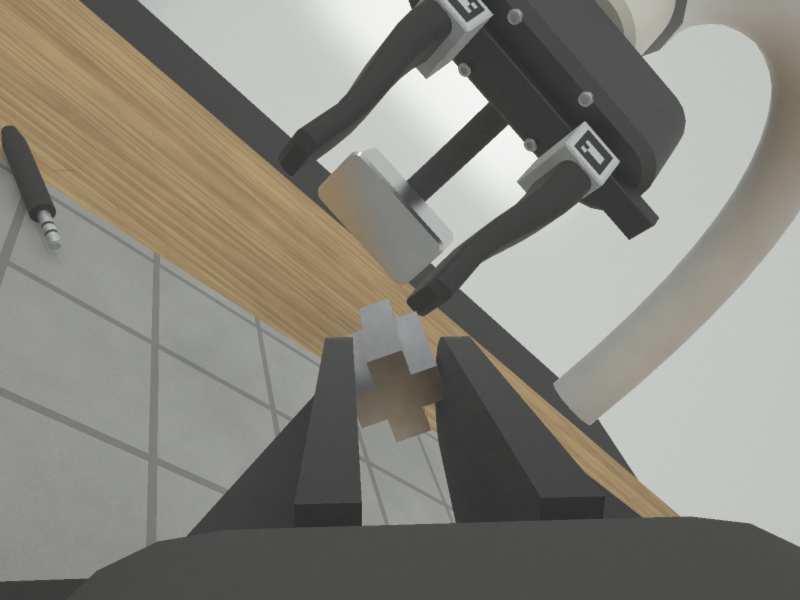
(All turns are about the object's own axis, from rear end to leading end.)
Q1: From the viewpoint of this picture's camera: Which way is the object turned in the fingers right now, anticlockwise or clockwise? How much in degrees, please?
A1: 19.6° anticlockwise
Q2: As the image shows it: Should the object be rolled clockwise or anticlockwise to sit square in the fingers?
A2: clockwise
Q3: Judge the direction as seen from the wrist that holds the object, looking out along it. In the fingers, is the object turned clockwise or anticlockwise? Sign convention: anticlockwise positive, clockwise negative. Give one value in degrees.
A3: 19.6
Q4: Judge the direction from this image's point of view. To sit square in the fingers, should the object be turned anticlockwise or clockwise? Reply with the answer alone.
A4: clockwise
